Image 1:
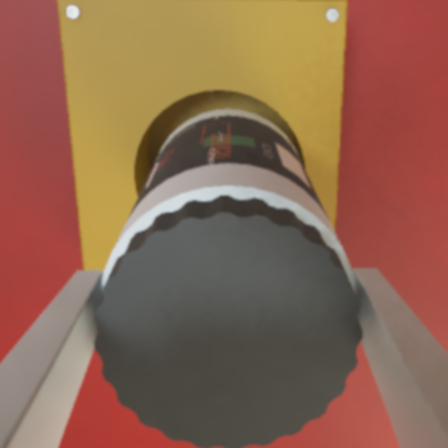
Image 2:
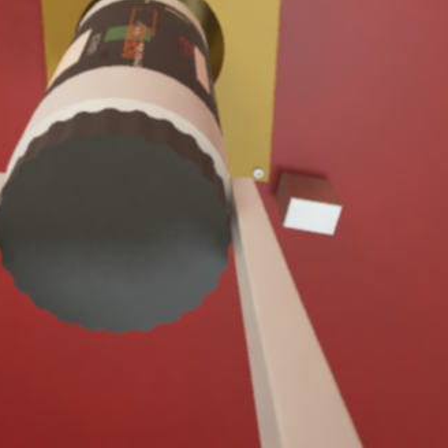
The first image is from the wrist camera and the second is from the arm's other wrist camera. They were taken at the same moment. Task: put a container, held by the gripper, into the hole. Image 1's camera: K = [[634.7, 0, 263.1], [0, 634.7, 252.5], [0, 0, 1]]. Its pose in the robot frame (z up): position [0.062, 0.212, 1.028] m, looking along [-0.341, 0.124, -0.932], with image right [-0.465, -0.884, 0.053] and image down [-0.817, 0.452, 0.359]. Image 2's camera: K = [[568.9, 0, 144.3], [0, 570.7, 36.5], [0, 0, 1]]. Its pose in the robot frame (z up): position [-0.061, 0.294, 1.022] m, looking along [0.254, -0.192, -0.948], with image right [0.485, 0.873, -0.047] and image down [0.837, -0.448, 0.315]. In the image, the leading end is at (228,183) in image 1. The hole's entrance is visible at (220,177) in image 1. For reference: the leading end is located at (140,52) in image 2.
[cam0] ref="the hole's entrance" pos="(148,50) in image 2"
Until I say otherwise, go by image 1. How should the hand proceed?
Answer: It's lined up and straight, so guide it straight in.
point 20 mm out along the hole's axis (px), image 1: (220,191)
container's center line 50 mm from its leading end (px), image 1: (229,224)
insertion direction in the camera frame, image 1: [-0.05, -0.36, 0.93]
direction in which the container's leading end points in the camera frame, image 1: [-0.05, -0.36, 0.93]
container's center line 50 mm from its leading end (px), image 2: (133,100)
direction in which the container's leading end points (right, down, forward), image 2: [0.05, -0.32, 0.95]
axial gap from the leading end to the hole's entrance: 4.8 mm
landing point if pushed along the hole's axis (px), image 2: (141,48)
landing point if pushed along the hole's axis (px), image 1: (228,180)
